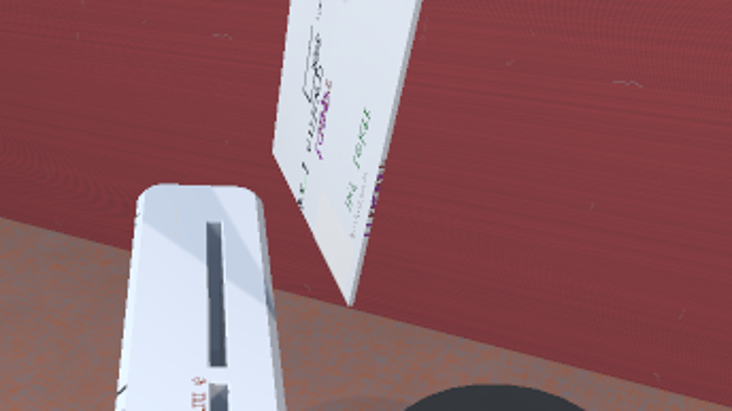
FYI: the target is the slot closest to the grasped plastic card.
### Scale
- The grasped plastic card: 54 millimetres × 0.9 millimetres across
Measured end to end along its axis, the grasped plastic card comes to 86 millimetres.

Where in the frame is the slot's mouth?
(216, 285)

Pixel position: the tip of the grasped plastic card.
(308, 222)

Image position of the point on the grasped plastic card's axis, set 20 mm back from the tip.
(325, 119)

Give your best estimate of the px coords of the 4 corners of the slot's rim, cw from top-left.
(207, 220), (221, 220), (227, 366), (210, 365)

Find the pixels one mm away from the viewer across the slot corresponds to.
2.6

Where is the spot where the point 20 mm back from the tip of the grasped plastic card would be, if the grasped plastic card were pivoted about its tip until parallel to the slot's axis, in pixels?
(318, 114)

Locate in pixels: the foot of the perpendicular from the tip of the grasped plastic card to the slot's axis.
(217, 223)

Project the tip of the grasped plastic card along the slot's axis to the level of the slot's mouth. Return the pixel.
(303, 283)

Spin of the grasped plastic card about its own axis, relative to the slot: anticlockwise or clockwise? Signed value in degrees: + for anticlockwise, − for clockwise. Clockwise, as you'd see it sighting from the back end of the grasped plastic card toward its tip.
12

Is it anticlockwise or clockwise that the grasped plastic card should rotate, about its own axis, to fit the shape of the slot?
clockwise

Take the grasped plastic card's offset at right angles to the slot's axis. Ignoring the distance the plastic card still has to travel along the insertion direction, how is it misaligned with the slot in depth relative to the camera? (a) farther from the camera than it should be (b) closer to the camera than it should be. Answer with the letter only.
a

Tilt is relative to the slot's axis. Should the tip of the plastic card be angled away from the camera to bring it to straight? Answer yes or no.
no

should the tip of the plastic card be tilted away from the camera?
no

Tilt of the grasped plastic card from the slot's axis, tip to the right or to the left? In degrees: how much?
4° left
